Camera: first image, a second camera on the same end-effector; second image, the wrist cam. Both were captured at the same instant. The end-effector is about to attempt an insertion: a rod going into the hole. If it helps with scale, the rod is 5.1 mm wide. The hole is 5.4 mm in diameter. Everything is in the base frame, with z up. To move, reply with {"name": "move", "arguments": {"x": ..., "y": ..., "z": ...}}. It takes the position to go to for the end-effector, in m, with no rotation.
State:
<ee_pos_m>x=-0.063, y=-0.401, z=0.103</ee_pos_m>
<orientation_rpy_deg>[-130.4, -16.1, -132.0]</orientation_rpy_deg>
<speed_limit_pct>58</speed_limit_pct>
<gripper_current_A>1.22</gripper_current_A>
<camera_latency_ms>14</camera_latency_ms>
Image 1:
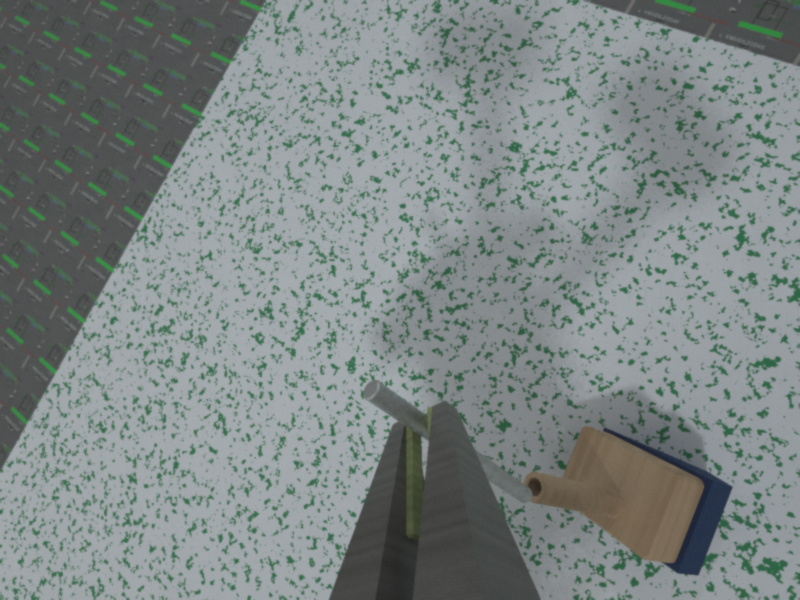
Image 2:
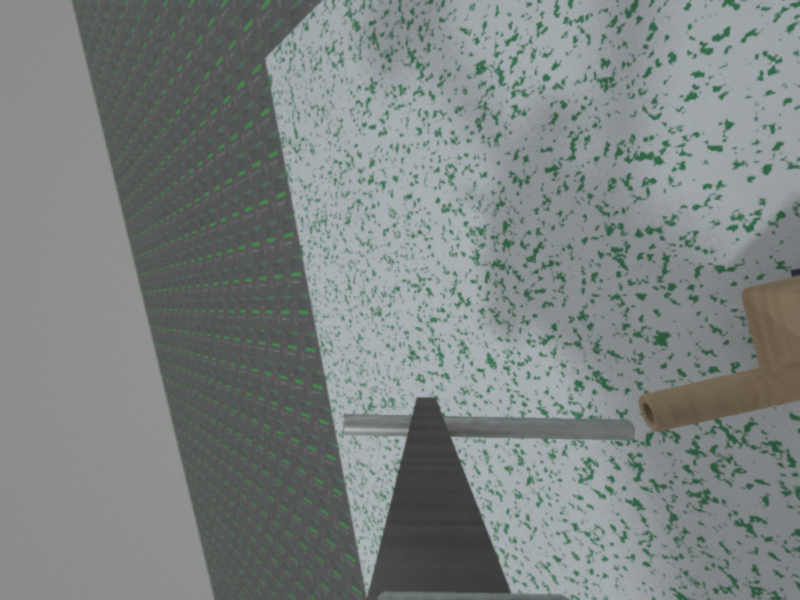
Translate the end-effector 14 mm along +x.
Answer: {"name": "move", "arguments": {"x": -0.049, "y": -0.401, "z": 0.103}}
